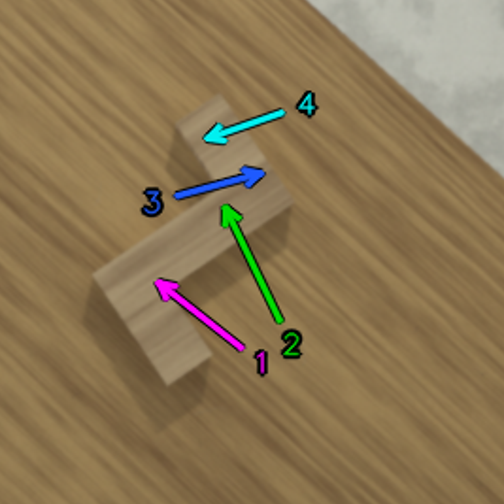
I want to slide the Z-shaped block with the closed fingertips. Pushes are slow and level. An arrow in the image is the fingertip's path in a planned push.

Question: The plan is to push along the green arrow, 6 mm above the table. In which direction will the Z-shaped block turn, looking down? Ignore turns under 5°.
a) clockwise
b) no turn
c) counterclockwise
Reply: c
